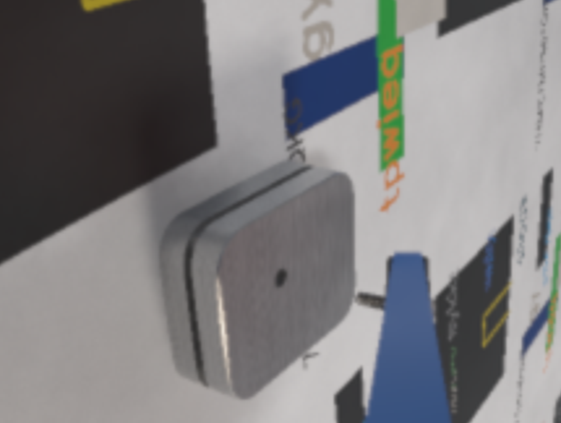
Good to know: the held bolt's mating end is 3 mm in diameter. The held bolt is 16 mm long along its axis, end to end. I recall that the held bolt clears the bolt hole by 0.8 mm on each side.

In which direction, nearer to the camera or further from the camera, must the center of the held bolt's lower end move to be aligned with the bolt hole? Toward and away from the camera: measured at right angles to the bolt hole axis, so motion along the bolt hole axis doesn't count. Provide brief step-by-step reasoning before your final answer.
Tip at (358, 298), bolt hole at (280, 278)
Gap along the axis ≈ 23.3 mm
Pushed straight in, it lands at (268, 272)
Its miss has a component of 13.8 px nearer to the camera
Scale that way ≈ 2.46 px/mm
Offset = 13.8 / 2.46 = 5.6 mm
So: further
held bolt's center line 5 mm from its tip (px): (379, 302)
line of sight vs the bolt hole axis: 57°
